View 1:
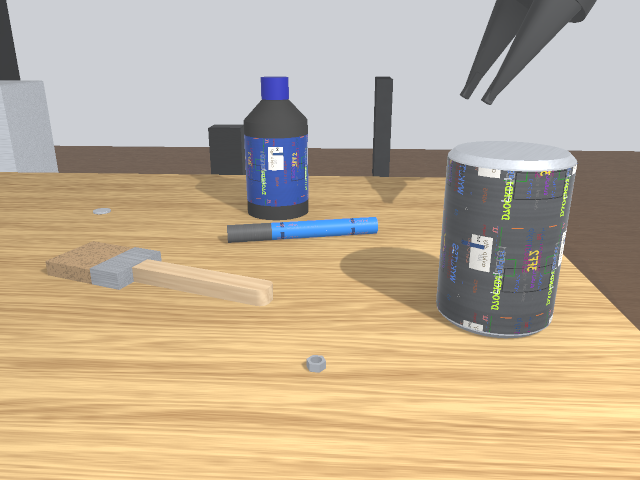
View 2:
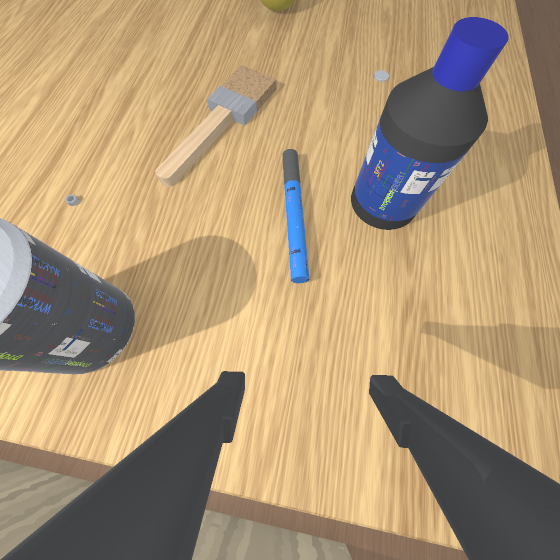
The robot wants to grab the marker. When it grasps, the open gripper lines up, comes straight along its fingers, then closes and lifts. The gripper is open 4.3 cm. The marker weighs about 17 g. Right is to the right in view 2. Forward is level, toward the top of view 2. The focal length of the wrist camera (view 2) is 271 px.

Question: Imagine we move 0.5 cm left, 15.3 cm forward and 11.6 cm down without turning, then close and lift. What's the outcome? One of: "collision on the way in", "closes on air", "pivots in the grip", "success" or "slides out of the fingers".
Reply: success
